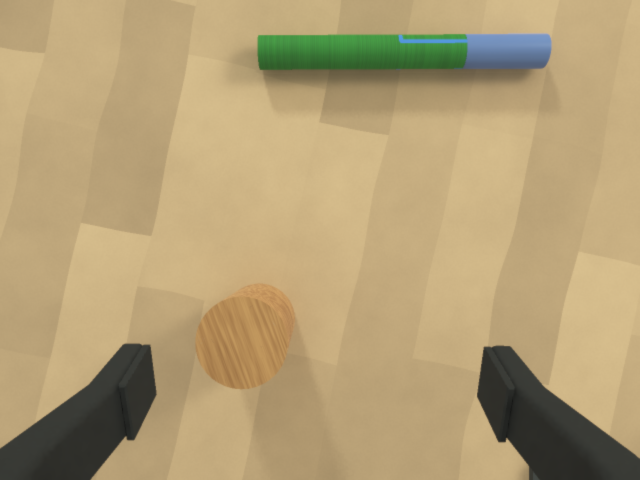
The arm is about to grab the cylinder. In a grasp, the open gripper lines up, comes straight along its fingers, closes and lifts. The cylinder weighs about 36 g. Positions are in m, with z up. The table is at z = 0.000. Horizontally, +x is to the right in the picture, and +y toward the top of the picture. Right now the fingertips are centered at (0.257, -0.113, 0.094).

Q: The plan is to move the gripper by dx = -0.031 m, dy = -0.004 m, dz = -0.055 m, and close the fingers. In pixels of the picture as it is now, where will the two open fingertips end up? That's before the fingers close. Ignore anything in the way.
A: (124, 345) and (364, 347)

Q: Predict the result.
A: It's held firmly, and lifts cleanly.

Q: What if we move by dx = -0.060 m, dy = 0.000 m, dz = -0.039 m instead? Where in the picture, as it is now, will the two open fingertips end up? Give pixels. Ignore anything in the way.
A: (34, 343) and (295, 345)

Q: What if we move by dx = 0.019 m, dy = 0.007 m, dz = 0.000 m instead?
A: (212, 348) and (538, 350)

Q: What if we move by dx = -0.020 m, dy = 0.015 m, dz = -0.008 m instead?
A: (101, 317) and (411, 319)

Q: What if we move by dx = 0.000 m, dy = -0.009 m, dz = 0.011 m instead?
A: (142, 409) and (491, 411)

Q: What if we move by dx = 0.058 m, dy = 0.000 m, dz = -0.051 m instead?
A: (333, 337) and (578, 338)

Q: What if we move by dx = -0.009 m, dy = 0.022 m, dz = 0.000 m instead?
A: (126, 300) and (452, 302)

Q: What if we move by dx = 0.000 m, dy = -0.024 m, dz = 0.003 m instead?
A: (150, 449) and (482, 451)
